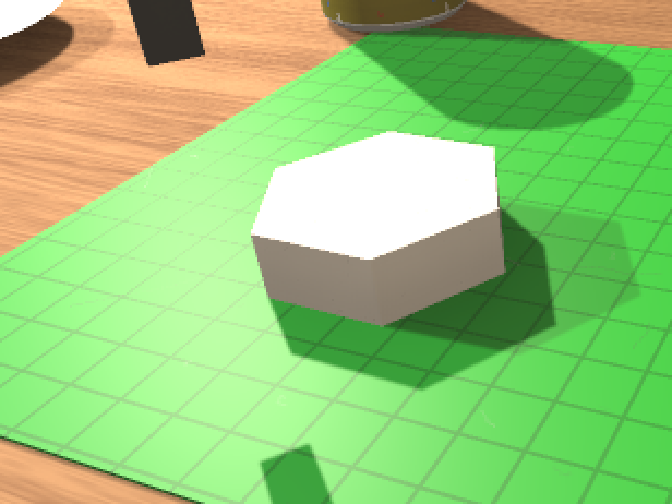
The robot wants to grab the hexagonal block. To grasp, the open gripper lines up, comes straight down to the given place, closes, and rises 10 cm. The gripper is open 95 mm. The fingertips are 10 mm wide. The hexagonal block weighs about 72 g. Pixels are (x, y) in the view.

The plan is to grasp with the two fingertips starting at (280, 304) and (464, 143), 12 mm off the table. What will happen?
It's held firmly, and lifts cleanly.
